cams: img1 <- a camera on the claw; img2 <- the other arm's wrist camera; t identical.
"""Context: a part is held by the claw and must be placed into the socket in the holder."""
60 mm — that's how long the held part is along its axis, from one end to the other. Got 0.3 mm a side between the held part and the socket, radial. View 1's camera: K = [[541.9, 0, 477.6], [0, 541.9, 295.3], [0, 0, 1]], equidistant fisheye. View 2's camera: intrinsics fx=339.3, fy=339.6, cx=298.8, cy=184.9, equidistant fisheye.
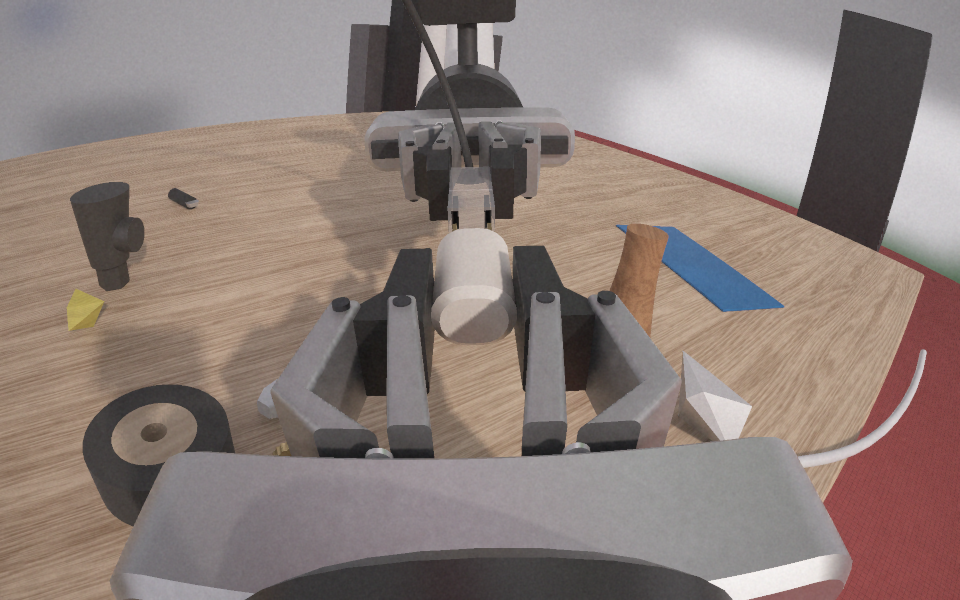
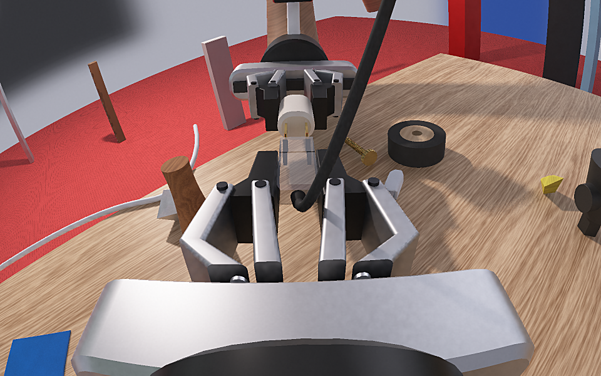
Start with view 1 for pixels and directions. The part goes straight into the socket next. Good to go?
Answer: Yes. It's lined up and straight, so slide it straight in.
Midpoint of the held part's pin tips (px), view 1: (472, 230)
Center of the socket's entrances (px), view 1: (471, 219)
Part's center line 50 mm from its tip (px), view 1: (473, 302)
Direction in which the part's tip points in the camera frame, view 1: [-0.02, -0.52, 0.85]
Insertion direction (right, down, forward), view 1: [-0.02, -0.52, 0.85]
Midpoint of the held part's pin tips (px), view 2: (296, 138)
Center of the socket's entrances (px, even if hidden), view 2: (296, 145)
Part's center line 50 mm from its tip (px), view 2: (295, 110)
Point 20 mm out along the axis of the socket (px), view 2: (296, 131)
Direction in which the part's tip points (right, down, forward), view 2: [0.02, 0.52, -0.85]
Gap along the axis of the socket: 10.0 mm
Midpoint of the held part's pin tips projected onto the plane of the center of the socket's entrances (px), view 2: (296, 145)
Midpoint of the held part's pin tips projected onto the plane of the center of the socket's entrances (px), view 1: (471, 219)

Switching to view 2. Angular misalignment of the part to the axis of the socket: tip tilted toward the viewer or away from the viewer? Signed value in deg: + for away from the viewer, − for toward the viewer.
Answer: 0
